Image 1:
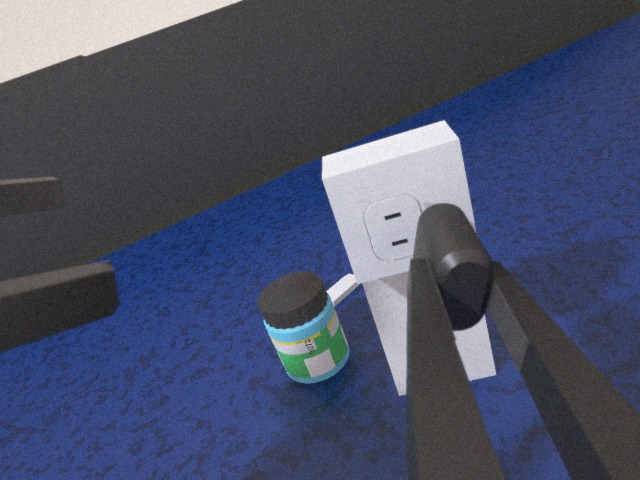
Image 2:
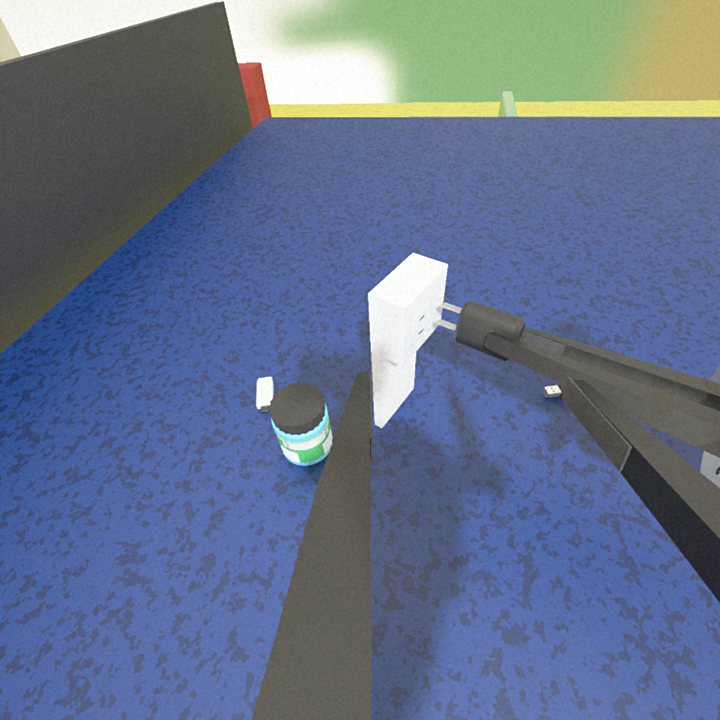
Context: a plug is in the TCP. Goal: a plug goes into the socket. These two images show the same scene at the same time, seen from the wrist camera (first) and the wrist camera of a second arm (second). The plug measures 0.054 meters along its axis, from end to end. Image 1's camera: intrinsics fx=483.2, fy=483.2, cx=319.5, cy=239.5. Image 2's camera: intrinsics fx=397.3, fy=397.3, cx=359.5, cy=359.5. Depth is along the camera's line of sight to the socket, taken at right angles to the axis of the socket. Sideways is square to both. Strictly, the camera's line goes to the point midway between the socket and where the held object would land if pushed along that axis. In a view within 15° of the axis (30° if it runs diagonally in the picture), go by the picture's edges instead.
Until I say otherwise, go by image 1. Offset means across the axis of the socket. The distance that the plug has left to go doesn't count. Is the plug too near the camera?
Yes
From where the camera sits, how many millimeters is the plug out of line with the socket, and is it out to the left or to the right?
13.9 mm, to the right
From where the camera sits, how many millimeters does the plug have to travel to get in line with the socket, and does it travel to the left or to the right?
13.9 mm, to the left
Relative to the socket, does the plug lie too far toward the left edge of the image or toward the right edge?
It lies too far toward the right edge.
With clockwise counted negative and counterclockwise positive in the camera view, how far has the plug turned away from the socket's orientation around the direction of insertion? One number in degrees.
-19°
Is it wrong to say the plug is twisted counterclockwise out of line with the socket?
Yes
